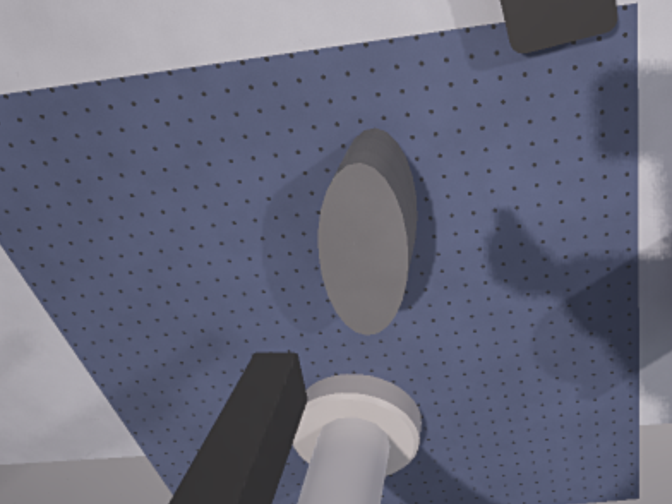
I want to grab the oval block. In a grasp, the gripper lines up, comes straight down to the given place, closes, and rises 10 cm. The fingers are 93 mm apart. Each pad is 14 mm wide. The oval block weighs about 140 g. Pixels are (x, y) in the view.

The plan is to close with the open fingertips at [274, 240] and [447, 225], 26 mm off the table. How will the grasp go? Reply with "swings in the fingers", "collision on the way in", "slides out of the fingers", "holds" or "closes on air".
holds
